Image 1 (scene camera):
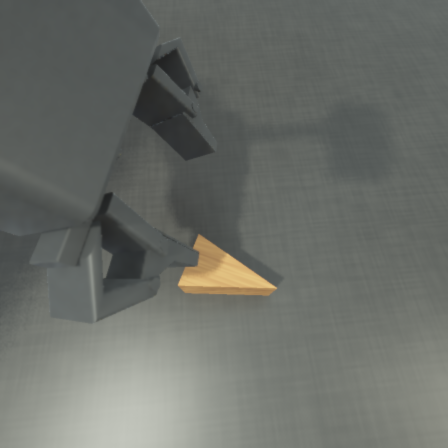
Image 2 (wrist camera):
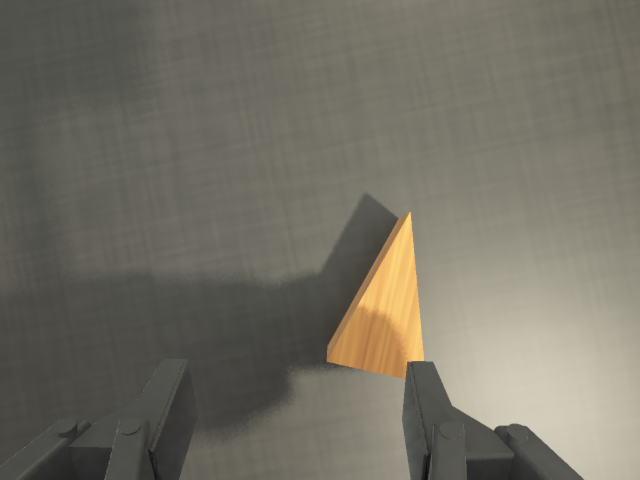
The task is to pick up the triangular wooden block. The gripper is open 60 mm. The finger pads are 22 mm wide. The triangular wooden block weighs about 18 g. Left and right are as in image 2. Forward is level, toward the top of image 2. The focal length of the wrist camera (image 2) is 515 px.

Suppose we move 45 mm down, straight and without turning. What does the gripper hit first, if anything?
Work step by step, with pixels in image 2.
Path of the gripper's tip: [298, 390] to [306, 358]
Height above the table: 62 mm to 16 mm
After 29 mm, a finger hits the triangular wooden block at [413, 379].
Answer: The triangular wooden block

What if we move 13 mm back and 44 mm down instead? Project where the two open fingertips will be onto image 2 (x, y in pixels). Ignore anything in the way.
[225, 392] and [388, 394]

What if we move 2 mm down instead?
[194, 387] and [403, 389]

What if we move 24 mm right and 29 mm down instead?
[285, 367] and [462, 369]

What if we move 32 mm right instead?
[303, 389] and [517, 392]
